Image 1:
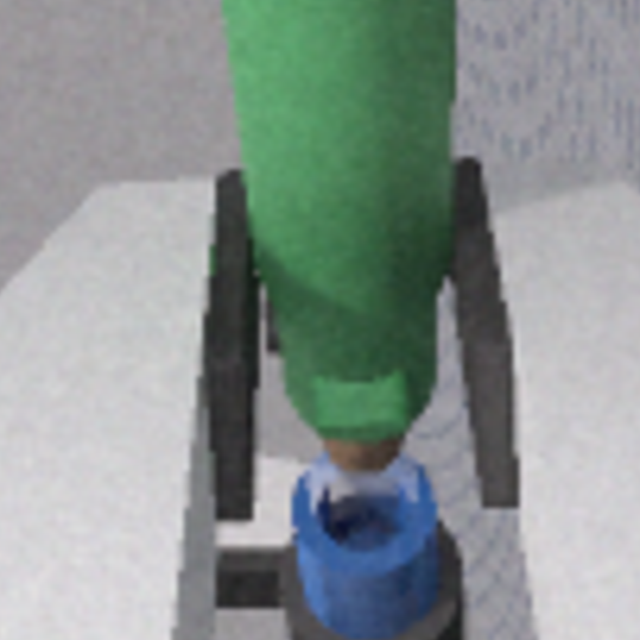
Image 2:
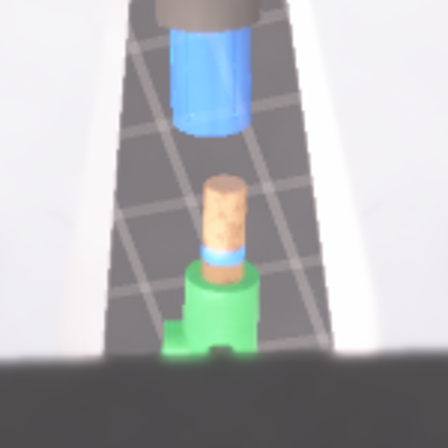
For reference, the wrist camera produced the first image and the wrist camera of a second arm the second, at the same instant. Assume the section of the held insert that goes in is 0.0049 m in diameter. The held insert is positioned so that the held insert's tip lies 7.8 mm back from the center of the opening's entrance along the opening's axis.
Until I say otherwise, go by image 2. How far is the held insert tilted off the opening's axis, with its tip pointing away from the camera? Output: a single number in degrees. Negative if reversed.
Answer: -1
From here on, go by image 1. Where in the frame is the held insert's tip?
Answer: (363, 437)
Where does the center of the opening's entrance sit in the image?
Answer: (363, 507)
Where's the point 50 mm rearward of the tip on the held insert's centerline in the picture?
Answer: (343, 67)
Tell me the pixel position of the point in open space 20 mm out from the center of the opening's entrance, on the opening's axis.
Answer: (347, 376)
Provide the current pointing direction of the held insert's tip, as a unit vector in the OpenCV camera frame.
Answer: [0.02, 0.41, 0.91]
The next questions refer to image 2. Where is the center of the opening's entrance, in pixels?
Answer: (212, 121)
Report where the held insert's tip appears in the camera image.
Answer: (225, 183)
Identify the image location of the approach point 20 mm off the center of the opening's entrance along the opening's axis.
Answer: (216, 283)
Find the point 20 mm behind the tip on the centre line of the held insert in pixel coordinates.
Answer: (220, 341)
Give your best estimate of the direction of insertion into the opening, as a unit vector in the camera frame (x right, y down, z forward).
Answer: [-0.03, -0.98, -0.19]
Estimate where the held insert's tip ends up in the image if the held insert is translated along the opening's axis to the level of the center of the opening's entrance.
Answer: (223, 119)
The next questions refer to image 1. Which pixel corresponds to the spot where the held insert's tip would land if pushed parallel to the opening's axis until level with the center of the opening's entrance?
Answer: (369, 486)
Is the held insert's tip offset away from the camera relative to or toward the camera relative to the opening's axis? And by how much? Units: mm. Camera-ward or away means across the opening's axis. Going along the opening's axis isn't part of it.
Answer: Away, 1.3 mm
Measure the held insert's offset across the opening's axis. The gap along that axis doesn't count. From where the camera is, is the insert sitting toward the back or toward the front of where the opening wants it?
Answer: back
